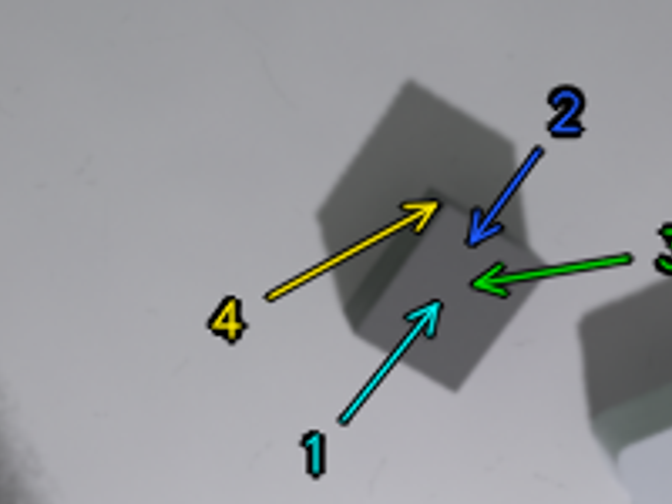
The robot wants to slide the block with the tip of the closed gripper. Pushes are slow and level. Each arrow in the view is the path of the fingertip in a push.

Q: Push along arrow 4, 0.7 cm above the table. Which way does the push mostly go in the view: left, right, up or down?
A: right

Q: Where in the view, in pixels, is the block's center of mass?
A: (442, 289)

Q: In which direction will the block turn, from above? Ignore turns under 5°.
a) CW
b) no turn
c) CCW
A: a
